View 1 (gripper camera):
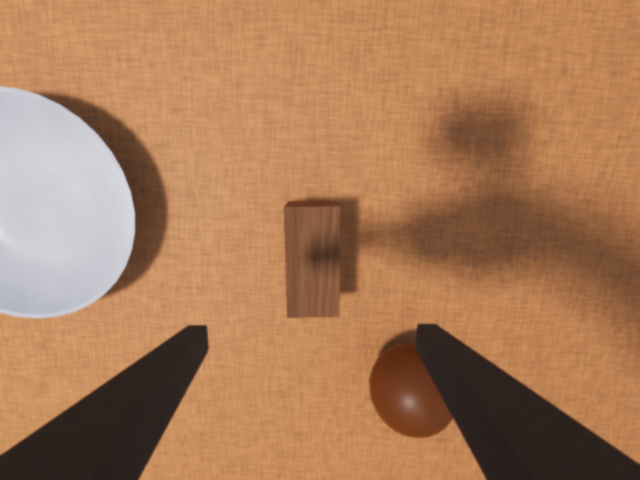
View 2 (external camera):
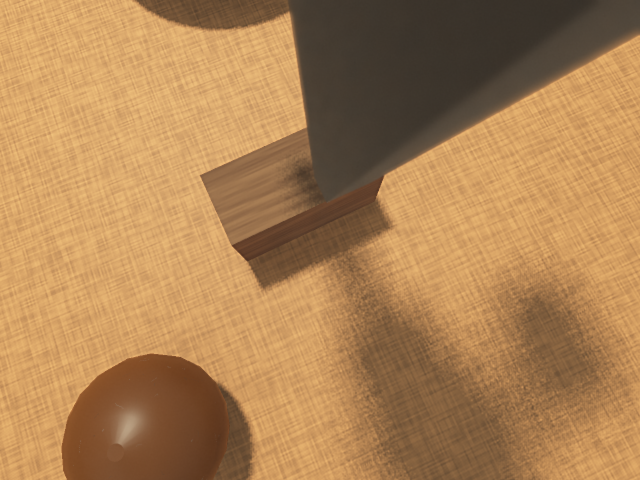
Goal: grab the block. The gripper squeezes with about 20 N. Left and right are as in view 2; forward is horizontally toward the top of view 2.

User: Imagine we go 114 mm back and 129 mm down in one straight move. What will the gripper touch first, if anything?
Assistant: Nothing
